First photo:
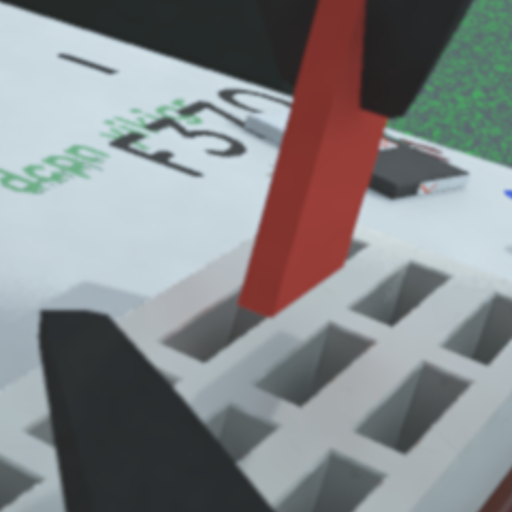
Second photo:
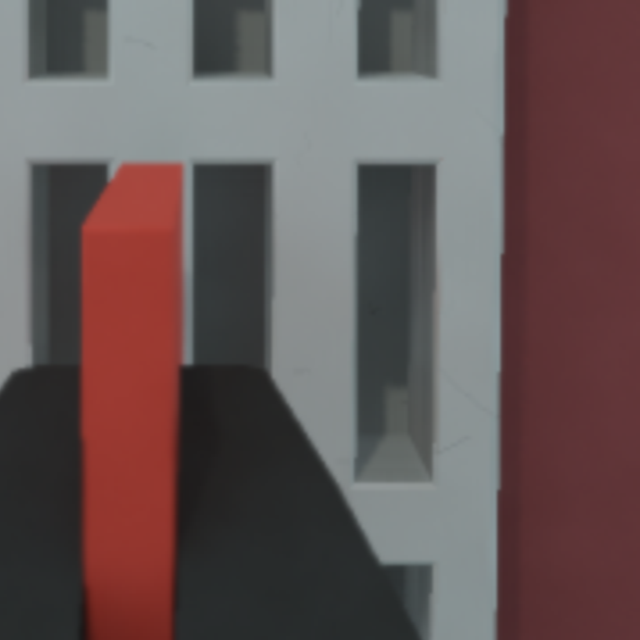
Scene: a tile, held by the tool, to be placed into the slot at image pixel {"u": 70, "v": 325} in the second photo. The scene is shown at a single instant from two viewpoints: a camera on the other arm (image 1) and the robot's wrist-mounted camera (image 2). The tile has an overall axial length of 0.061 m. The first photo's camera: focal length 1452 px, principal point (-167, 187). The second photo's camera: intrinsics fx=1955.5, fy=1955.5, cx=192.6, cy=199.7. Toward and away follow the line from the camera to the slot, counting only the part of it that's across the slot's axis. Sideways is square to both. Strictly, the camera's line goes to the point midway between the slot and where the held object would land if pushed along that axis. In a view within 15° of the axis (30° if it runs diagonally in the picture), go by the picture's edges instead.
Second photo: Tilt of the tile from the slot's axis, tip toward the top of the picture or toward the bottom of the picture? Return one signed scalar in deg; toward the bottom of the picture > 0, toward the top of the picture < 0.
0
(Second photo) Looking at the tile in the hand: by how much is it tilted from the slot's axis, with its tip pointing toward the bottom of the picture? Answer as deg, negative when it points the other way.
0
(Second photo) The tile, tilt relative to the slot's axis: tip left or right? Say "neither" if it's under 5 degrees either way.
neither
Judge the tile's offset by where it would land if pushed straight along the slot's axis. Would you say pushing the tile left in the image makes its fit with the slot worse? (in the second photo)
No
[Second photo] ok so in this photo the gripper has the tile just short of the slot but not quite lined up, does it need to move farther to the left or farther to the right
farther to the left
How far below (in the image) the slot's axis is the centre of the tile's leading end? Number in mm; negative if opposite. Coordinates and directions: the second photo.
-2
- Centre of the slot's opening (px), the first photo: (224, 321)
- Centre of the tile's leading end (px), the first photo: (292, 285)
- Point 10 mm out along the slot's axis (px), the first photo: (239, 269)
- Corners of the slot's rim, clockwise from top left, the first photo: (159, 341), (243, 286), (285, 303), (203, 361)
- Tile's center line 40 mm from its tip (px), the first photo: (357, 58)
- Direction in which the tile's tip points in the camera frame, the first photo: [-0.13, 0.91, 0.38]
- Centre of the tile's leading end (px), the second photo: (153, 321)
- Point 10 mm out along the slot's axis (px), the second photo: (63, 341)
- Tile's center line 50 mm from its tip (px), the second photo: (134, 427)
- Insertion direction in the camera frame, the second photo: [0.00, -0.09, 1.00]
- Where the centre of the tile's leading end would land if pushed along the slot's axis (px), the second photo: (155, 305)
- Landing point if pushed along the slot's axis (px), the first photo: (276, 338)
